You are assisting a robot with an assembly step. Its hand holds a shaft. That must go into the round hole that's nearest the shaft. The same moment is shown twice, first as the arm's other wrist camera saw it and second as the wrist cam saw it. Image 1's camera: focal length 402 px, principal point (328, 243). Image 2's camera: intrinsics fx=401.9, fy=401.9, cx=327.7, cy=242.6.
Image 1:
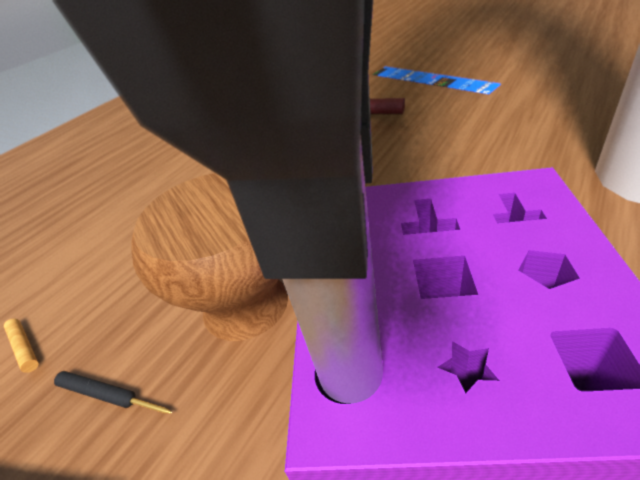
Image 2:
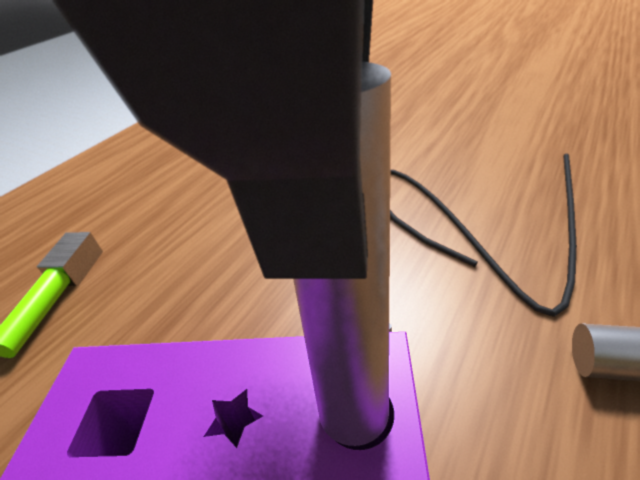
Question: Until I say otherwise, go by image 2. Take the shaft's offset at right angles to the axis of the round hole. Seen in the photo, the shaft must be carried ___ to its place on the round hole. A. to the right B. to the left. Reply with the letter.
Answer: A
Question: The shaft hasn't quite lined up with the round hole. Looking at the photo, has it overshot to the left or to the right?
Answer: It has overshot to the left.
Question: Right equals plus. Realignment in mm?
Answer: 1.5 mm
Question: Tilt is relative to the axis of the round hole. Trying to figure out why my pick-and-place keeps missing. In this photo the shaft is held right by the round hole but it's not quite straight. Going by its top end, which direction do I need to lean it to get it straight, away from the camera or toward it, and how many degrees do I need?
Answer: Toward the camera, 5°
